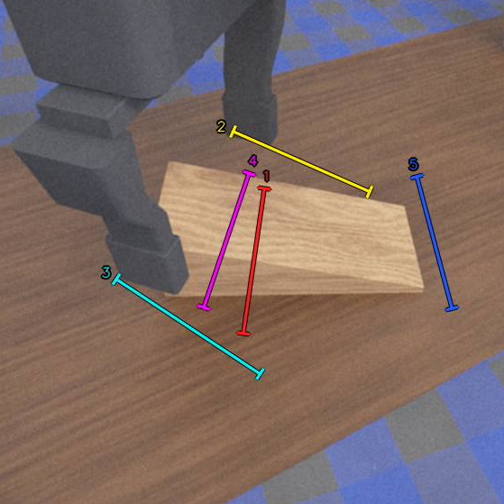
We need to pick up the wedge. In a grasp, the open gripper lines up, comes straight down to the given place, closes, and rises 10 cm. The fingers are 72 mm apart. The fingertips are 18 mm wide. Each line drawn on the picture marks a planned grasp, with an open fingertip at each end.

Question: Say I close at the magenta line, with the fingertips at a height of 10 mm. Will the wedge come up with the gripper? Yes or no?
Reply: Yes
